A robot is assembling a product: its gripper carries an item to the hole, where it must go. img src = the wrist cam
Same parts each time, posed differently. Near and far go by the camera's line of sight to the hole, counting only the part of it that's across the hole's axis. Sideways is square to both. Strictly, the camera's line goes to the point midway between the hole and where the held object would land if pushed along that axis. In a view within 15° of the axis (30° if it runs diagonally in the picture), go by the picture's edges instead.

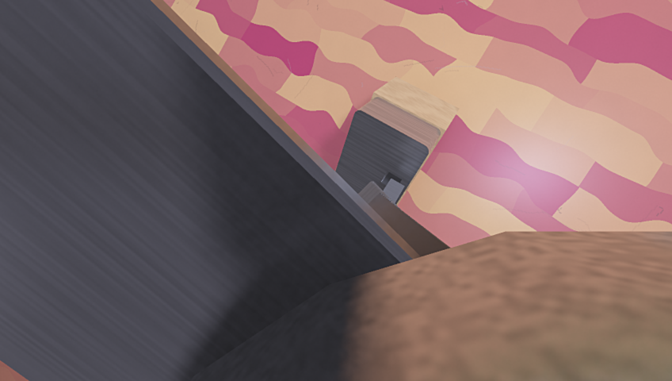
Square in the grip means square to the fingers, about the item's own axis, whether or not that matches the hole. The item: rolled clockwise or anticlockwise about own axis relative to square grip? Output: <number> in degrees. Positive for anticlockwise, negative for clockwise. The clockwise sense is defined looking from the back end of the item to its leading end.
22.0
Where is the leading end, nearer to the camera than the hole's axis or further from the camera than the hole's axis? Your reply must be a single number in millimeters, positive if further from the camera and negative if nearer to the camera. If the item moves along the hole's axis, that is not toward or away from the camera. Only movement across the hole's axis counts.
-2.2
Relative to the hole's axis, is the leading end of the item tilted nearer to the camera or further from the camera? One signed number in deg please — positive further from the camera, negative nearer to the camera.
-6.0
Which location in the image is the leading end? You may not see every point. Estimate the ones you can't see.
[395, 186]

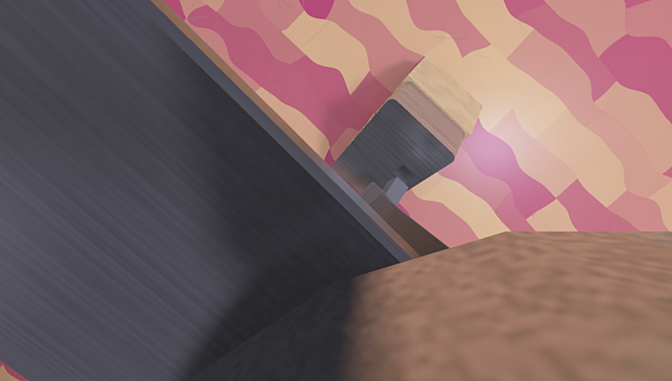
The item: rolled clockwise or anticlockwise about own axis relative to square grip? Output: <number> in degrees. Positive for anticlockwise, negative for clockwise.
-0.3
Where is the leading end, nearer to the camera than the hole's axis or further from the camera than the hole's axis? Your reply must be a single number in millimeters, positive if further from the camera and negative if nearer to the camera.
-2.0
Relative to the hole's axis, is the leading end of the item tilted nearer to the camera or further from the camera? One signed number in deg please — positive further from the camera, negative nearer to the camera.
-14.1
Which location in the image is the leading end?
[398, 183]

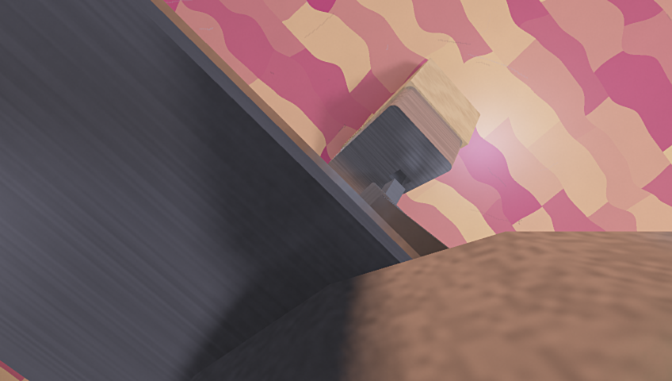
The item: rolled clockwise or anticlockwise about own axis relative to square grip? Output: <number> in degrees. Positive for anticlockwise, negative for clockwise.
0.0
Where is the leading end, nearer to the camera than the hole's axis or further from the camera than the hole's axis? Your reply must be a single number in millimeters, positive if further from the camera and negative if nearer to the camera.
0.0
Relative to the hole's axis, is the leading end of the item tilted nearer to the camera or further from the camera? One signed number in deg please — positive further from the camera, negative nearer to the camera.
0.0
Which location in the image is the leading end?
[394, 186]

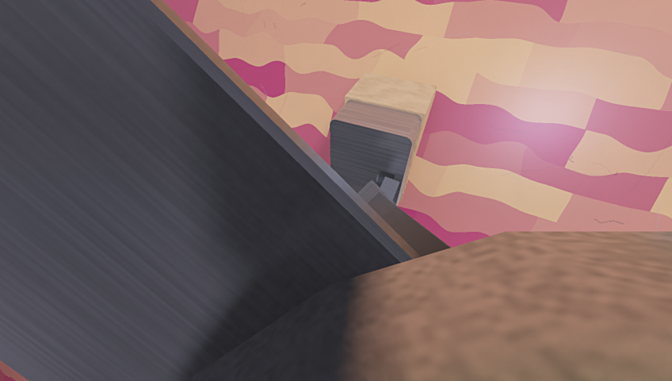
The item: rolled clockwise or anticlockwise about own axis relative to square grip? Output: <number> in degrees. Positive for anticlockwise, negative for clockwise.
28.0
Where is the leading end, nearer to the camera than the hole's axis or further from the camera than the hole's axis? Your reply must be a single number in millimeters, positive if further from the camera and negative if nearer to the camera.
0.1
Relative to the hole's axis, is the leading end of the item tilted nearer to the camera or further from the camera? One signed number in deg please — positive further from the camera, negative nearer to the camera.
0.0
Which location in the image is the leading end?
[390, 184]

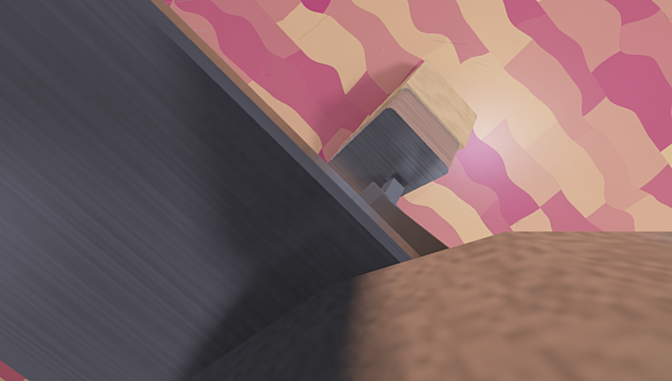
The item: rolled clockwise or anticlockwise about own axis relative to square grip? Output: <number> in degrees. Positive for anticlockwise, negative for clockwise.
0.0
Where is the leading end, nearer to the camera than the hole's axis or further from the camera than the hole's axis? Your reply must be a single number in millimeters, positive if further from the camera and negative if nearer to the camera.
-0.2
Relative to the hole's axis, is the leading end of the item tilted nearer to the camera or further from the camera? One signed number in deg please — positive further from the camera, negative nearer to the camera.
-0.1
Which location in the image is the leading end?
[394, 186]

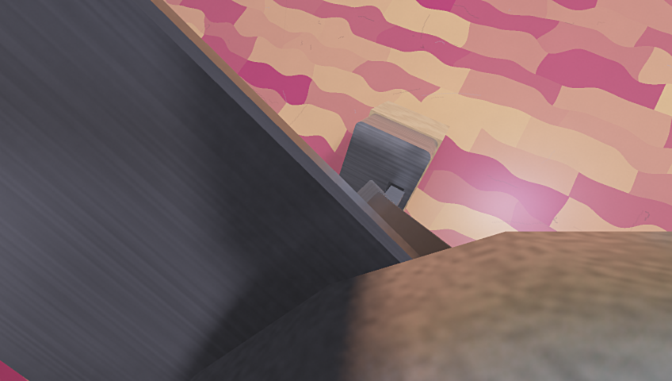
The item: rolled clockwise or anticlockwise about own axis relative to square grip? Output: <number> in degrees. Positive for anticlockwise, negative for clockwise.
26.3
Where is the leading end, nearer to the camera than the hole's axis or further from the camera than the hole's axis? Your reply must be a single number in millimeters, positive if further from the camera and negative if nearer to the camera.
0.4
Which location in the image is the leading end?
[395, 194]
